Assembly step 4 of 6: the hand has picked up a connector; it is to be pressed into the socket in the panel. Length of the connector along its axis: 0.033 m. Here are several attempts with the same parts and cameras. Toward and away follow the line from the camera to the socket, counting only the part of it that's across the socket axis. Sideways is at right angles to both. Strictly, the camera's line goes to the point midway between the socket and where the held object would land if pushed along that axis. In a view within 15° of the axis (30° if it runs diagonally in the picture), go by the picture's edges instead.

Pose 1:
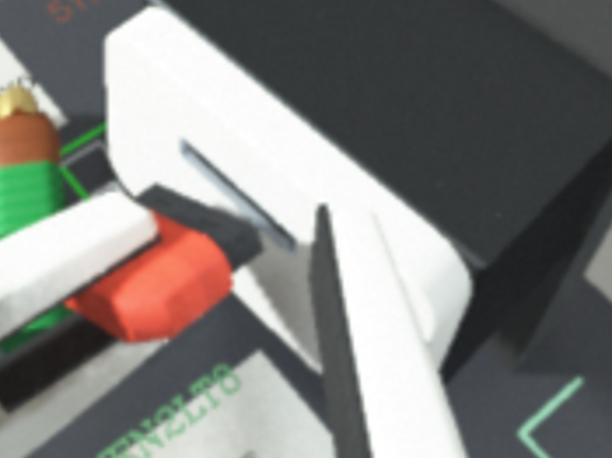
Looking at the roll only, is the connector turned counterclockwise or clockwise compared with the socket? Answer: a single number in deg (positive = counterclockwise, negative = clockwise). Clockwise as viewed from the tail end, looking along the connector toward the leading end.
30
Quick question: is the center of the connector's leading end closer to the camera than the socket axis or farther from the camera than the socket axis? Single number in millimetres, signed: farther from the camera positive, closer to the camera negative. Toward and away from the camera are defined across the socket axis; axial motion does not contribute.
-2.5
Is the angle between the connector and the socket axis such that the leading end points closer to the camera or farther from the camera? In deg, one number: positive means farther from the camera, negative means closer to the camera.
4

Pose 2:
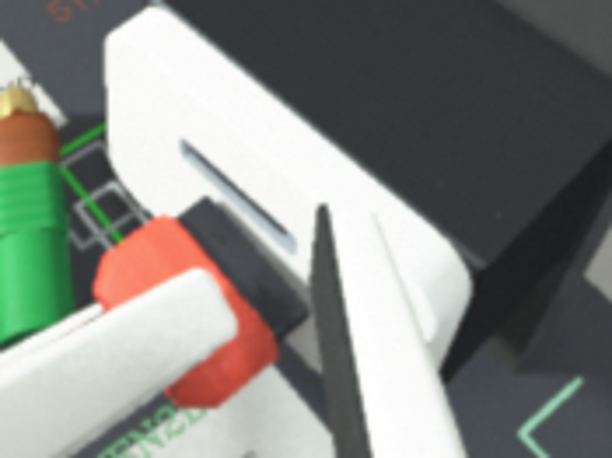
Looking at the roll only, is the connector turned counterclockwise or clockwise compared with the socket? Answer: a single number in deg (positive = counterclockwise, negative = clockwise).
-1
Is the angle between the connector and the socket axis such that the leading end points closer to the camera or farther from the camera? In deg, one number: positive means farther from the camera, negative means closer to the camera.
-7

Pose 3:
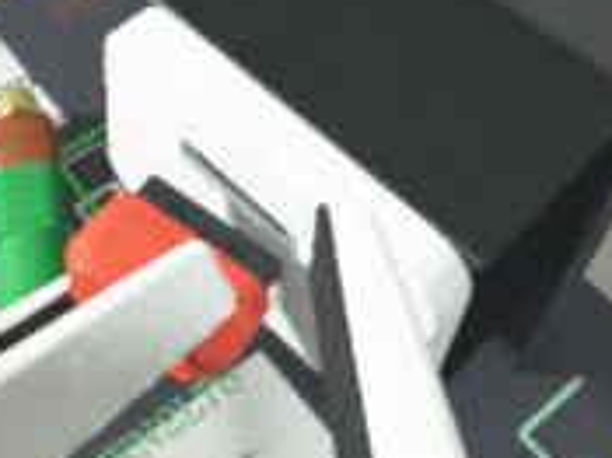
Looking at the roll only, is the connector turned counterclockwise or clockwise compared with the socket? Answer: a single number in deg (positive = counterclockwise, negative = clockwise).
-5
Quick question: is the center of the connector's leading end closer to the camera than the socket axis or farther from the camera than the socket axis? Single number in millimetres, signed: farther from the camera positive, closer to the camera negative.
-0.6
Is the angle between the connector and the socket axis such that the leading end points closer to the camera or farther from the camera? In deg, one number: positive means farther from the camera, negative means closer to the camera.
19

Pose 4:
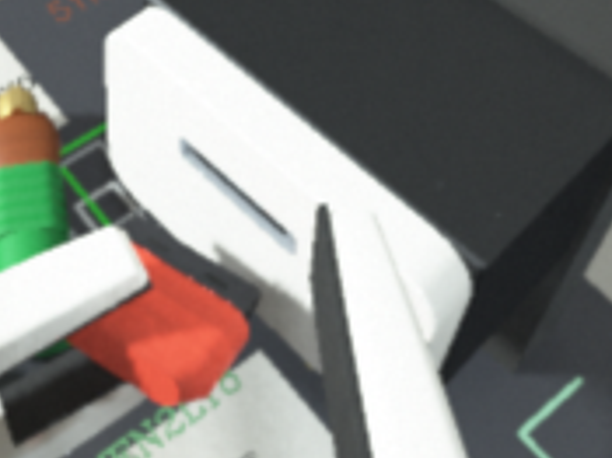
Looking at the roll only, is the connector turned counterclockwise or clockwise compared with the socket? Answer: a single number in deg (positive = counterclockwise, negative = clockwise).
0
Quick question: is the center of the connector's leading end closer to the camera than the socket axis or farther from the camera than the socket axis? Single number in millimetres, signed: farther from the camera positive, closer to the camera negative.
18.1
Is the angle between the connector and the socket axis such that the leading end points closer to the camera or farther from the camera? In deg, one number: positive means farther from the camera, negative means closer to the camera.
19

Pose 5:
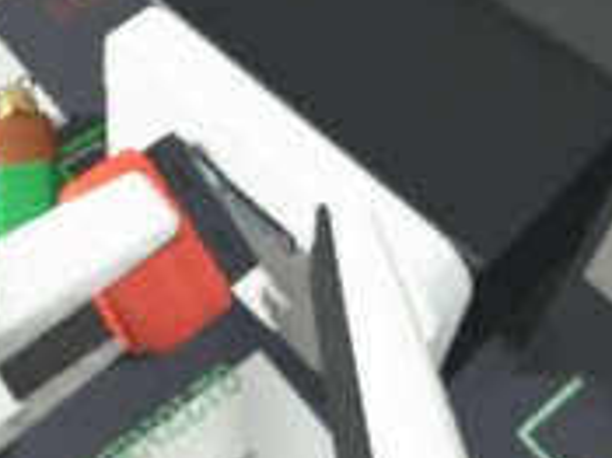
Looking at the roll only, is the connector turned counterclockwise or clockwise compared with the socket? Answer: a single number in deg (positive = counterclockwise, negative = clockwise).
-30
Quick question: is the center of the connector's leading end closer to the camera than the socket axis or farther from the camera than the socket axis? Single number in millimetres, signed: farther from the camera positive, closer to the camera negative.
0.4

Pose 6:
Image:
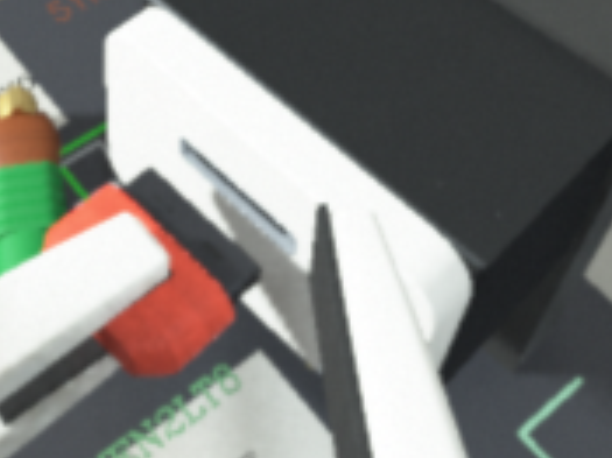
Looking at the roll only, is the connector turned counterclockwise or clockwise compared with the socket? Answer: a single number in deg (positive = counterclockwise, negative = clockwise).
0
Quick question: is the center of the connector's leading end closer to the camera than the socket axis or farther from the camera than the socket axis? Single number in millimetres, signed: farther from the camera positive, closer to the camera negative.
0.0
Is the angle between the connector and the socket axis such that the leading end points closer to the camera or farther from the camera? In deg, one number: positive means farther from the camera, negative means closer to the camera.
0
